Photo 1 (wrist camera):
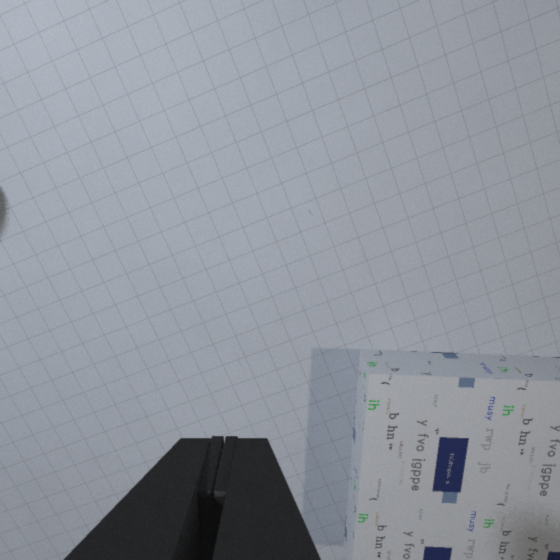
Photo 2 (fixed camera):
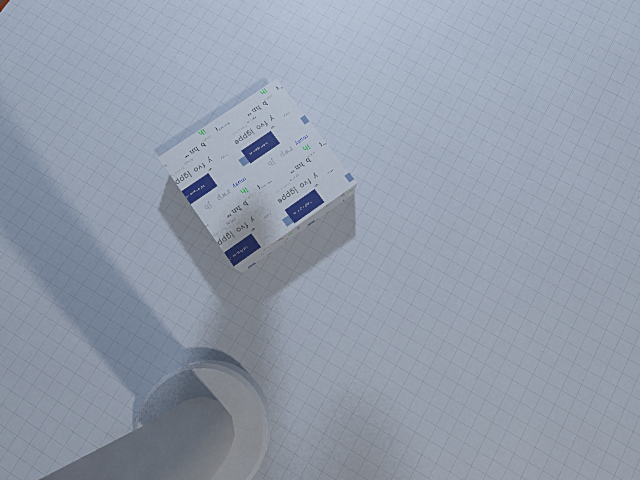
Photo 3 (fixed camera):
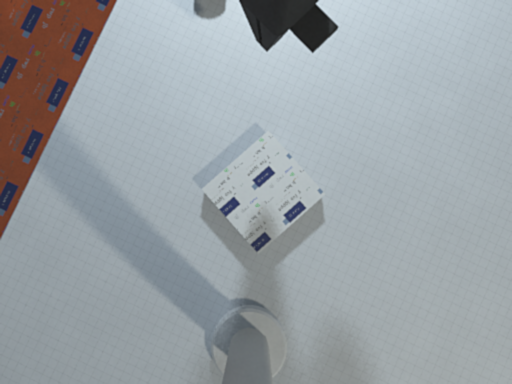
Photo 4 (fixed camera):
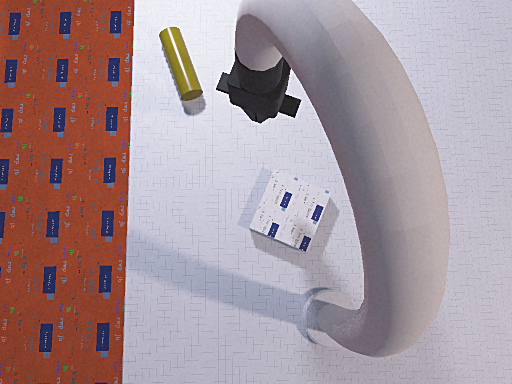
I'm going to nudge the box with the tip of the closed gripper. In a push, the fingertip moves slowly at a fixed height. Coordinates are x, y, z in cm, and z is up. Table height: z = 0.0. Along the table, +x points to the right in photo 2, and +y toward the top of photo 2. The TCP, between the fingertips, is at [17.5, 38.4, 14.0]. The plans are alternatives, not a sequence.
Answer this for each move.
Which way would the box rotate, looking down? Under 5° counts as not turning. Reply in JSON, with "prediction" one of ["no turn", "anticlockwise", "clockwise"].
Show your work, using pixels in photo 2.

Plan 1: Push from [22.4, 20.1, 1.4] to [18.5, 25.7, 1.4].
Center of mass: [259, 175]
Path: [344, 246] to [292, 173]
Looking along the push, its line passes 2.1 cm right of the center of mass.
Pushing on the right turns it counterclockwise.
Answer: {"prediction": "anticlockwise"}

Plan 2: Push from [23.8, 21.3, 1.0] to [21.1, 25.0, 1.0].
Center of mass: [259, 175]
Path: [363, 231] to [327, 184]
Looking along the push, its line passes 3.8 cm right of the center of mass.
Pushing on the right turns it counterclockwise.
Answer: {"prediction": "anticlockwise"}

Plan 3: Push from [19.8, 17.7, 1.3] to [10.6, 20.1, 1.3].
Center of mass: [259, 175]
Path: [308, 280] to [183, 247]
Looking along the push, its line passes 6.7 cm left of the center of mass.
Pushing on the left turns it clockwise.
Answer: {"prediction": "clockwise"}

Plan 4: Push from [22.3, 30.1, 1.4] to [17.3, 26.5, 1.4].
Center of mass: [259, 175]
Path: [342, 117] to [276, 163]
The line of the push goes through the center of mass.
That leaves almost no lever to turn it.
Answer: {"prediction": "no turn"}

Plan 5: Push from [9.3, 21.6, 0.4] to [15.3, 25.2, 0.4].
Center of mass: [259, 175]
Path: [171, 229] to [251, 183]
Looking along the push, its line passes 0.1 cm left of the center of mass.
That leaves almost no lever to turn it.
Answer: {"prediction": "no turn"}

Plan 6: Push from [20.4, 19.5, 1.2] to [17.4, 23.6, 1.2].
Center of mass: [259, 175]
Path: [316, 254] to [276, 200]
Looking along the push, its line passes 0.1 cm left of the center of mass.
That leaves almost no lever to turn it.
Answer: {"prediction": "no turn"}
